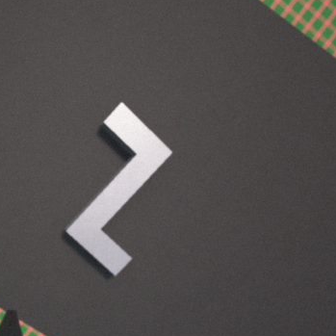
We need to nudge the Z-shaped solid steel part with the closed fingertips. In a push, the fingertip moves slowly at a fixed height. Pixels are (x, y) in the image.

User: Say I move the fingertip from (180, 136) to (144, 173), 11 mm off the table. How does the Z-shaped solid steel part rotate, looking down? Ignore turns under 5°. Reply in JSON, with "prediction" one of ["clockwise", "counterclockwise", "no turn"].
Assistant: {"prediction": "no turn"}
